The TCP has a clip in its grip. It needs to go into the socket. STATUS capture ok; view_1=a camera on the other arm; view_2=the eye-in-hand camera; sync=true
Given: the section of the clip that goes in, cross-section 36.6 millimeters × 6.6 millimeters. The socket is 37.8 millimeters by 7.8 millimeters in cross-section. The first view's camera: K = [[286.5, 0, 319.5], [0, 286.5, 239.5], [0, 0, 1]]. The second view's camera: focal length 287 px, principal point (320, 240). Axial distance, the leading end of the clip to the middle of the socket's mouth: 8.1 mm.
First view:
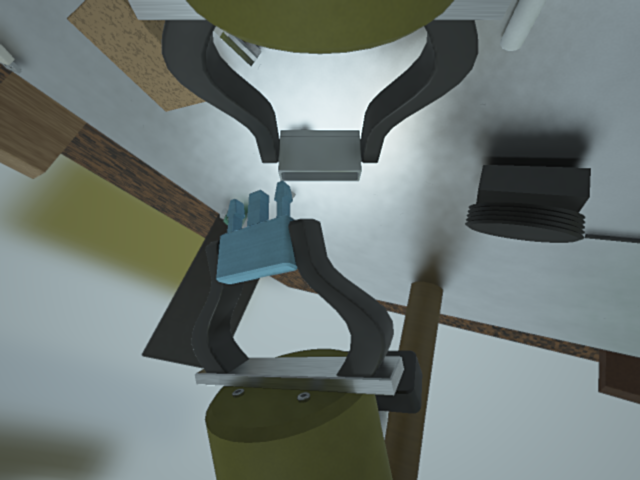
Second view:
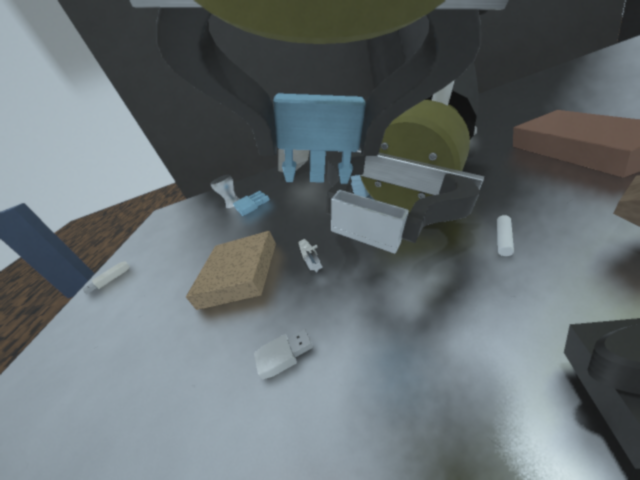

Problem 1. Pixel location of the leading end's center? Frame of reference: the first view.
(259, 193)
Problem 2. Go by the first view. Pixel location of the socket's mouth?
(320, 176)
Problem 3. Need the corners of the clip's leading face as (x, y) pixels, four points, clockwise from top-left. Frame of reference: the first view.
(229, 200), (282, 180), (290, 186), (239, 205)
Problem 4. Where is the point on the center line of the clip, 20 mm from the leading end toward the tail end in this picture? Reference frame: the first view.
(257, 230)
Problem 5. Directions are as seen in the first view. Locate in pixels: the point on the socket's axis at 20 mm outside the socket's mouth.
(320, 213)
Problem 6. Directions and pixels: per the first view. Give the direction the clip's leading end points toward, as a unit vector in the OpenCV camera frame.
[-0.04, -0.92, 0.38]
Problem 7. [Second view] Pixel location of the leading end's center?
(316, 179)
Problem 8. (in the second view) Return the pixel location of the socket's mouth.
(368, 204)
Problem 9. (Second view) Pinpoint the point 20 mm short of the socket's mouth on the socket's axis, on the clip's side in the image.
(372, 170)
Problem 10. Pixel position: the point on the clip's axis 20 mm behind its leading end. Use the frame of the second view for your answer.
(318, 144)
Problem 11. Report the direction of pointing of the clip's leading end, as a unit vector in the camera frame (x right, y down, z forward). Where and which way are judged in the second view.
[-0.04, 0.73, 0.68]
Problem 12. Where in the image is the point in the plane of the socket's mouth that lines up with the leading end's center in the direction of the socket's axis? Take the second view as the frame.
(317, 191)
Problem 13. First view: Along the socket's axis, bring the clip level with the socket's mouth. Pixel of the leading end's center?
(260, 179)
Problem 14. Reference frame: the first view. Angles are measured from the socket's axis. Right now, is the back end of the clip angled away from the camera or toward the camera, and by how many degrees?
Toward the camera, 3 degrees
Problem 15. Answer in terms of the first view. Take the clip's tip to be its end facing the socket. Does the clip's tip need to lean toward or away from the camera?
It needs to lean toward the camera.
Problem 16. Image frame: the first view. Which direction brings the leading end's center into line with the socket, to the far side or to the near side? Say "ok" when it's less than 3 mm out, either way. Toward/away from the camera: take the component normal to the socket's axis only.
near side
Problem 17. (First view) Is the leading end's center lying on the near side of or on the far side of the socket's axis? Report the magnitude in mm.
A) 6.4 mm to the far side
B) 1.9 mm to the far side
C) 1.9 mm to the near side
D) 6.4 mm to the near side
A
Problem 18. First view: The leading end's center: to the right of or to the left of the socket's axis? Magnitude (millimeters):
29.3 mm left
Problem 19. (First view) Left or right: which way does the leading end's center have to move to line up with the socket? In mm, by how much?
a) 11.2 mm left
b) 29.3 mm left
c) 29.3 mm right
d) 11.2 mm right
c
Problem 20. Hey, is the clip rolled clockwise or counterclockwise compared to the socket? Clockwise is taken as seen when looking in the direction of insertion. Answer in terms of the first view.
counterclockwise
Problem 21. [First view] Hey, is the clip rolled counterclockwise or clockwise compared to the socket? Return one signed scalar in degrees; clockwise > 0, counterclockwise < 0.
-29
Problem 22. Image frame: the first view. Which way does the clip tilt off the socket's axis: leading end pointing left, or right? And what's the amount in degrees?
2° left
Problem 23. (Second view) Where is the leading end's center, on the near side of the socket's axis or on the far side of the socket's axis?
far side
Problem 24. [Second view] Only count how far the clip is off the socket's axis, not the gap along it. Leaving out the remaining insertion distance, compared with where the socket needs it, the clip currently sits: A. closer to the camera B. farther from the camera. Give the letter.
B
